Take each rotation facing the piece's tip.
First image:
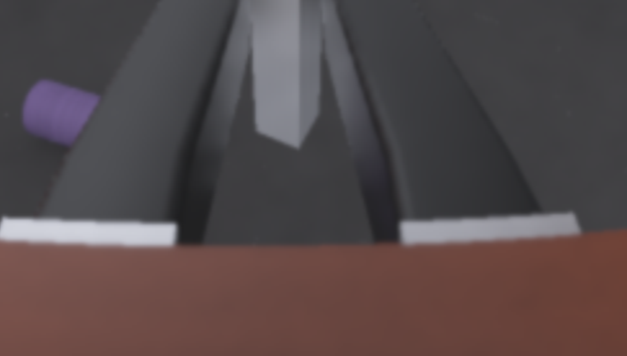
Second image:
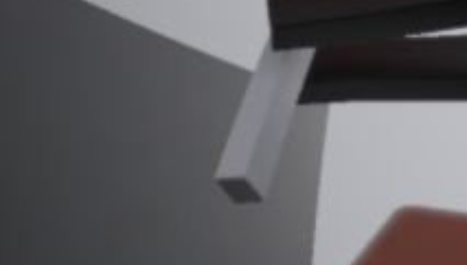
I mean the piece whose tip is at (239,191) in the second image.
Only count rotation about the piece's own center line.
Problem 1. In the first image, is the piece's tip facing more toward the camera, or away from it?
away
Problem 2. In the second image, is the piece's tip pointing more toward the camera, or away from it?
toward
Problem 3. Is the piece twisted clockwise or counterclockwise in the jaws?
counterclockwise
